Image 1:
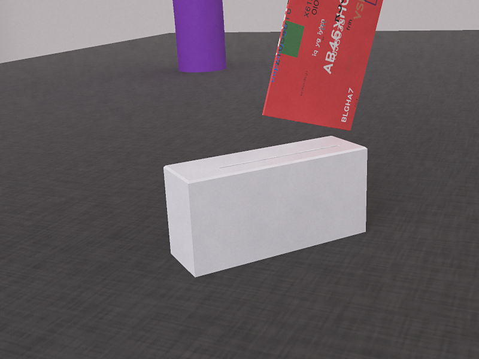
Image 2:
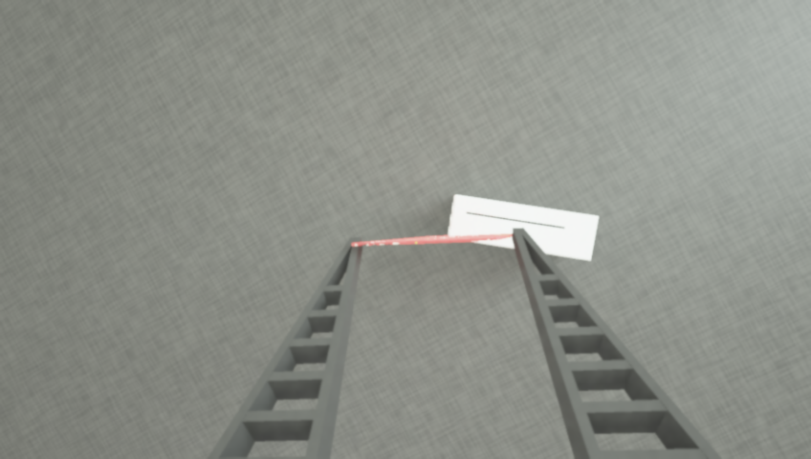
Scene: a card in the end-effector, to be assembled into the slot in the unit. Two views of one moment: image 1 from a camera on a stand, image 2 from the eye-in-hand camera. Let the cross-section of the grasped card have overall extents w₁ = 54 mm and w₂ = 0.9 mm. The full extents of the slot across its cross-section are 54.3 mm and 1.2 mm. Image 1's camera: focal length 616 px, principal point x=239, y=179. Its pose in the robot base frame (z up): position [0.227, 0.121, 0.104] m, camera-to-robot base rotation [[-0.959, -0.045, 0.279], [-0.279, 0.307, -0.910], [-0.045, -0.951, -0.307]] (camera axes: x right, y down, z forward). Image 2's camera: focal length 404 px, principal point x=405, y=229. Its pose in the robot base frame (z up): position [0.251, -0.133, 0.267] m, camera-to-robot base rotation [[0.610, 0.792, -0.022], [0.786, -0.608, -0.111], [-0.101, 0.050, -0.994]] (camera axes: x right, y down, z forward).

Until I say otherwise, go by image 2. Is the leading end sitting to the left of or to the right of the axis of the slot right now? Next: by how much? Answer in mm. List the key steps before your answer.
Leading end at x=476, y=235, slot at x=515, y=220
Gap along the axis ≈ 8.1 mm
Pushed straight in, it lands at x=475, y=234
Its miss has a component of 39.5 px to the left
Scale that way ≈ 1.82 px/mm
Offset = 39.5 / 1.82 = 21.7 mm
So: Left, 21.7 mm

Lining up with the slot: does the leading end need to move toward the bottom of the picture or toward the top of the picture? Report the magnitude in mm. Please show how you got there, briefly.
Leading end at x=476, y=235, slot at x=515, y=220
Gap along the axis ≈ 8.1 mm
Pushed straight in, it lands at x=475, y=234
Its miss has a component of 14.3 px toward the bottom of the picture
Scale that way ≈ 1.79 px/mm
Offset = 14.3 / 1.79 = 8.0 mm
So: Up, 8.0 mm

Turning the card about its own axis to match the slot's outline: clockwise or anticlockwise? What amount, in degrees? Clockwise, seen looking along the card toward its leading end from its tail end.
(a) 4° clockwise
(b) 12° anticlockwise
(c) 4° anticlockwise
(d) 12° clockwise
d

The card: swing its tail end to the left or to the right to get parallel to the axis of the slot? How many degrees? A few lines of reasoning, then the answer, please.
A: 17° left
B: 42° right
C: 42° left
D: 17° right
Leading end at x=476, y=235
50 mm back along its center line: x=449, y=238
If it were straight, that would be at x=485, y=243
The difference has a component of 35.4 px to the left
At about 2.38 px/mm, that's 35.4 / 2.38 = 14.9 mm
Its tail end leans asin(14.9 / 50) = 17° that way, so its leading end points to the right
So: D

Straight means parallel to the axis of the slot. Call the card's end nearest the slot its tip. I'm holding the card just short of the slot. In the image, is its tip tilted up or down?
Down

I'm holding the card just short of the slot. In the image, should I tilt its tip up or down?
Up
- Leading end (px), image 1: x=309, y=123
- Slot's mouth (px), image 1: x=281, y=155
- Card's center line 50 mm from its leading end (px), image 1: x=338, y=3
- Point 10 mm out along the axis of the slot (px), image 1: x=281, y=131
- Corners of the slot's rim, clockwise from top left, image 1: x=221, y=166, x=335, y=145, x=337, y=145, x=223, y=167
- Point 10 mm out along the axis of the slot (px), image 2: x=518, y=220
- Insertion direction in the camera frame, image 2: [0.10, -0.05, 0.99]
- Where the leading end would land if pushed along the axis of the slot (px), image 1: x=309, y=142

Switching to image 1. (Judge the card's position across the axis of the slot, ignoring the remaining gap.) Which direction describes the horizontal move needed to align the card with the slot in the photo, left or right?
Left

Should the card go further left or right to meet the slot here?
left

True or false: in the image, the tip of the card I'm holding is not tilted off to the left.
False

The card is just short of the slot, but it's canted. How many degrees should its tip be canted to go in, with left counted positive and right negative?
-14°
